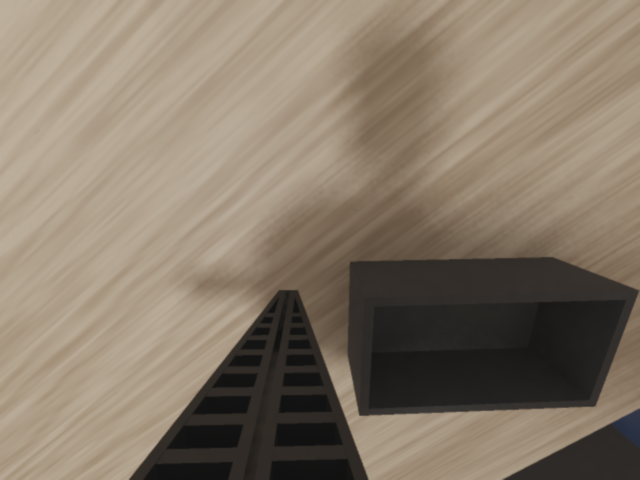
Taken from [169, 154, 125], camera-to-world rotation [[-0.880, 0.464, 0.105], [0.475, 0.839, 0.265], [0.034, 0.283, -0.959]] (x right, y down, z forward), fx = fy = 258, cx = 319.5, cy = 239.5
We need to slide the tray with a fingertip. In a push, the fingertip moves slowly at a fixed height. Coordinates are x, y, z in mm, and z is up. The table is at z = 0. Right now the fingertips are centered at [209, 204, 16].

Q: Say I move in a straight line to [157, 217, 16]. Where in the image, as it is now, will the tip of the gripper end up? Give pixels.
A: [400, 275]

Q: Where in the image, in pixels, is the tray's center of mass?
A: [459, 324]

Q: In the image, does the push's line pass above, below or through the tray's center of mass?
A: Above it

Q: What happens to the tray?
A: It slides, and turns clockwise by about 15° (seen from above).
